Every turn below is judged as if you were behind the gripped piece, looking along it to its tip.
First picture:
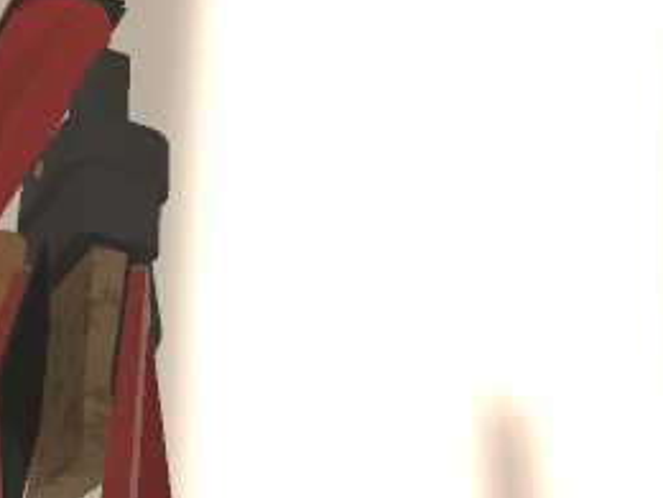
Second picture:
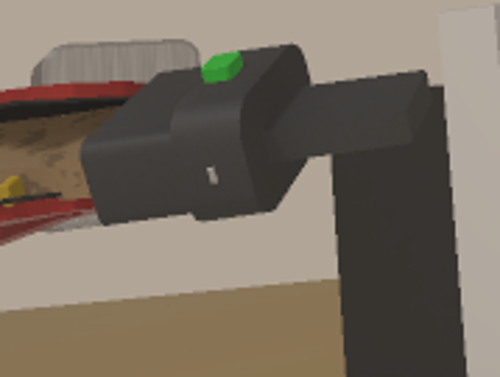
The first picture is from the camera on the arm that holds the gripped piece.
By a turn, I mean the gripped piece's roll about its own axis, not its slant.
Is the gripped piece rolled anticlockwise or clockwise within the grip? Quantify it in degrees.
clockwise, 29°
